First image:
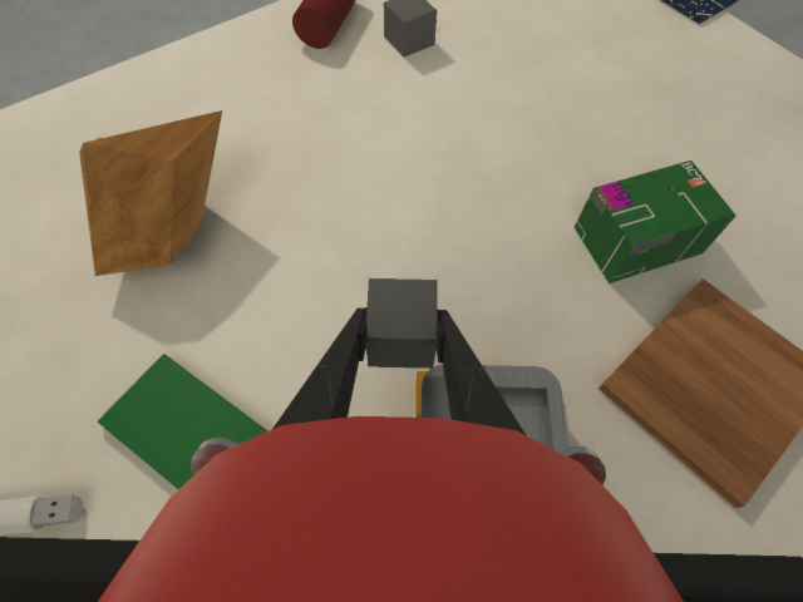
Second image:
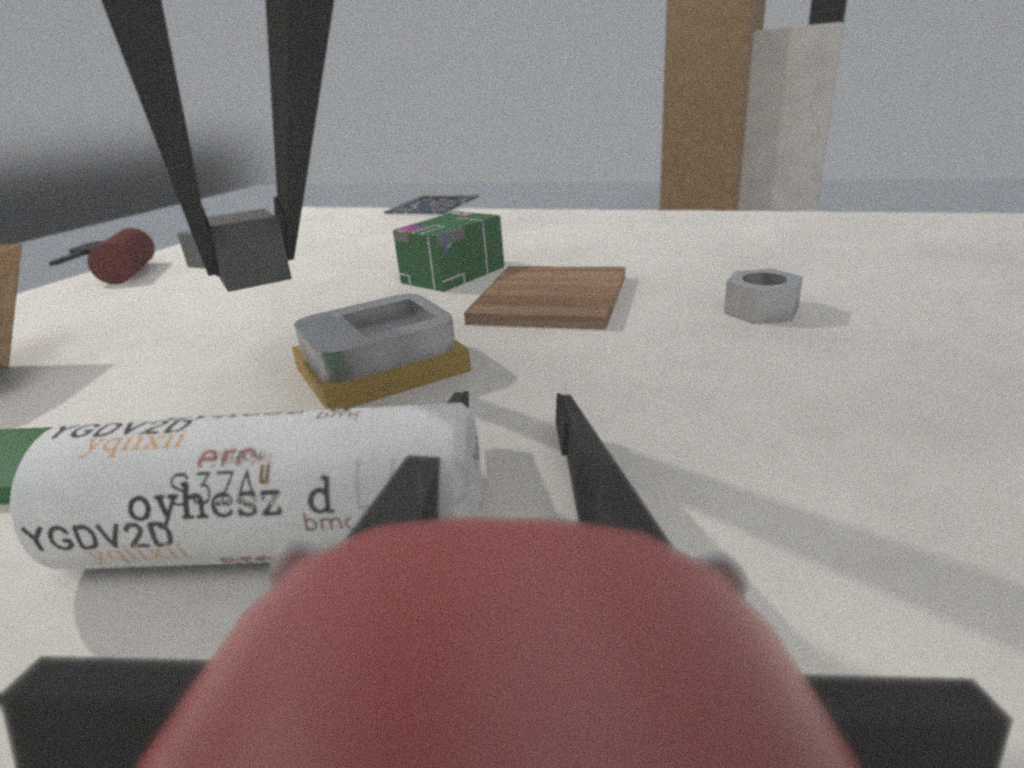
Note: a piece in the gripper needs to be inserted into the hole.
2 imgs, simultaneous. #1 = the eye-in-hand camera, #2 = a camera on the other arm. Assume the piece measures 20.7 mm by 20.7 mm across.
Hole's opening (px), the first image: (511, 425)
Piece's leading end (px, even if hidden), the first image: (401, 338)
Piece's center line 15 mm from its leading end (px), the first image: (401, 317)
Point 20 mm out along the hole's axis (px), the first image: (524, 406)
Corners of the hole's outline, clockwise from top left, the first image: (470, 386), (546, 388), (555, 466), (473, 464)
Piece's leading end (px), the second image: (255, 279)
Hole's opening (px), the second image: (388, 316)
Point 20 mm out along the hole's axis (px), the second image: (379, 260)
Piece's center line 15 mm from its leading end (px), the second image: (243, 235)
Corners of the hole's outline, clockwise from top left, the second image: (341, 315), (409, 298), (438, 317), (364, 336)
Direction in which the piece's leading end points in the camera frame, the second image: [0.07, 0.89, 0.44]
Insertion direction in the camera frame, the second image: [0.07, 0.89, 0.44]
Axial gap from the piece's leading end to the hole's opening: 16.3 mm
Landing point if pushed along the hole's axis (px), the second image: (266, 323)
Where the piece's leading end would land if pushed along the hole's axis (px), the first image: (400, 358)

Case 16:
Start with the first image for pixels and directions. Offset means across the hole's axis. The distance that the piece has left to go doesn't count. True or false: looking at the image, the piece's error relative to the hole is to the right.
False

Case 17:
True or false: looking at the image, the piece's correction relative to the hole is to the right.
True

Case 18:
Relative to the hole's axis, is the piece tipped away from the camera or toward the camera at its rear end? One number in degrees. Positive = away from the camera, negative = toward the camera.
0

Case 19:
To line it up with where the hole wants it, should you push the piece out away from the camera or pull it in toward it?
Pull in

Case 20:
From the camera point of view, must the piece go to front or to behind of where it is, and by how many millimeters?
To front, 11.5 mm
